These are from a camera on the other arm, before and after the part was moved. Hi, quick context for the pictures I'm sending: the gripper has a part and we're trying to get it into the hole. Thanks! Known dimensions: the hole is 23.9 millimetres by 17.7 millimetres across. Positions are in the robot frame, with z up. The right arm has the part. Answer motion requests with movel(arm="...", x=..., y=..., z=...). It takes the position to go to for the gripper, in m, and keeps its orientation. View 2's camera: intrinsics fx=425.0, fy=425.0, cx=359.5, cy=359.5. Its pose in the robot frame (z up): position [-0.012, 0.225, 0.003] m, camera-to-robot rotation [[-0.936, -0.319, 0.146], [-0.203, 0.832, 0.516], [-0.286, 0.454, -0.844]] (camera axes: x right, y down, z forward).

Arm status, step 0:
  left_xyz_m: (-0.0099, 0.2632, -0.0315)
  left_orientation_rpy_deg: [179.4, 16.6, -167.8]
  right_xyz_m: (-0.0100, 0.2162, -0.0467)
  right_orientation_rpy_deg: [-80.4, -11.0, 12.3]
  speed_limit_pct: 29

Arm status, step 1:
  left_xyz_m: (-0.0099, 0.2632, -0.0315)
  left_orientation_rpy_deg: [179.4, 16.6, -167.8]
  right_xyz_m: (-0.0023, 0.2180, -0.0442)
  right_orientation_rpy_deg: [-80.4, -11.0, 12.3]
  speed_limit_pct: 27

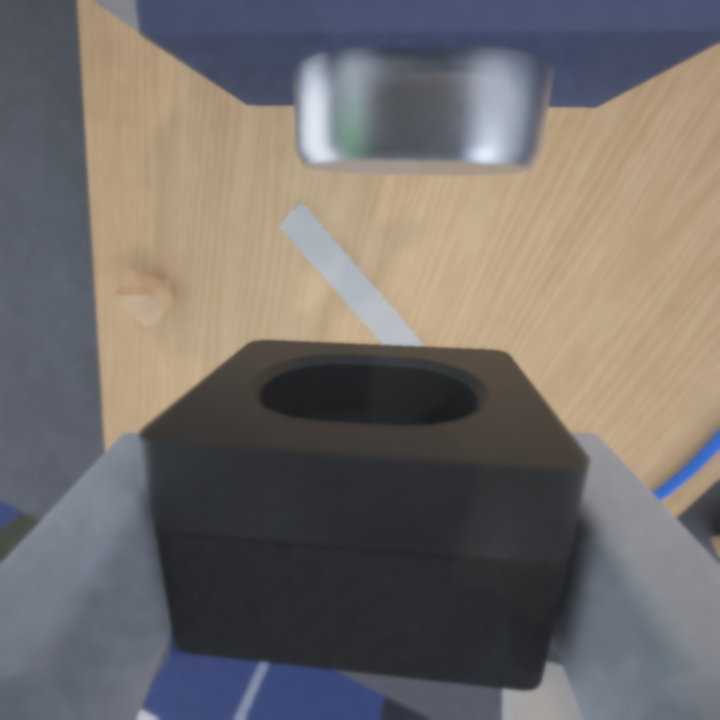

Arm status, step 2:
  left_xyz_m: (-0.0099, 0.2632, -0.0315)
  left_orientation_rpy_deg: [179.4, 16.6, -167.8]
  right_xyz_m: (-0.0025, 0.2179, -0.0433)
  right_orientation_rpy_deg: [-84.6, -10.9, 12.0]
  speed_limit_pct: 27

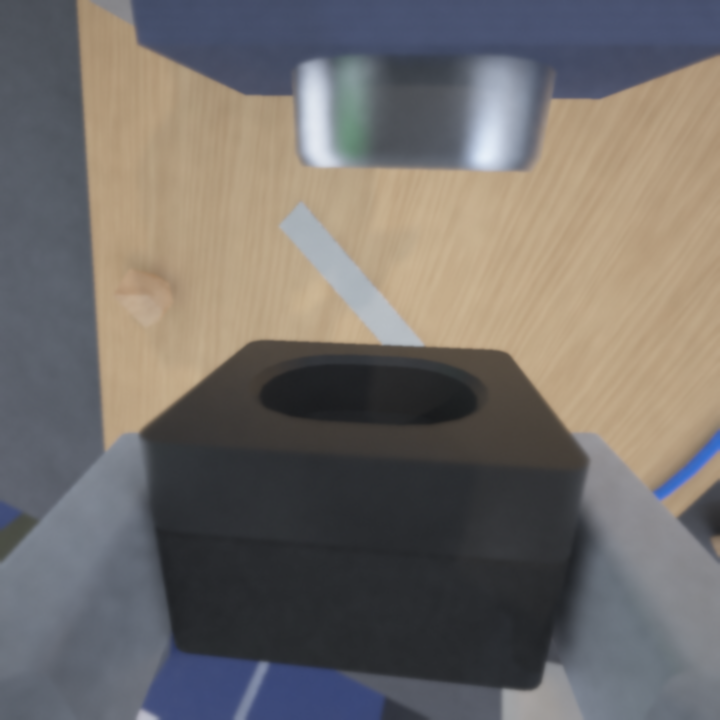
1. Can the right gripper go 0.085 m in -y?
movel(arm="right", x=-0.0025, y=0.1329, z=-0.0433)
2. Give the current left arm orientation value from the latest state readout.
[179.4, 16.6, -167.8]
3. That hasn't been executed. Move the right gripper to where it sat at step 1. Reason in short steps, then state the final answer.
Now at (-0.0025, 0.2179, -0.0433)
Move by (0.0002, 0.0001, -0.0009)
x: -0.0025 + 0.0002 = -0.0023
y: 0.2179 + 0.0001 = 0.2180
z: -0.0433 - 0.0009 = -0.0442
=> movel(arm="right", x=-0.0023, y=0.2180, z=-0.0442)
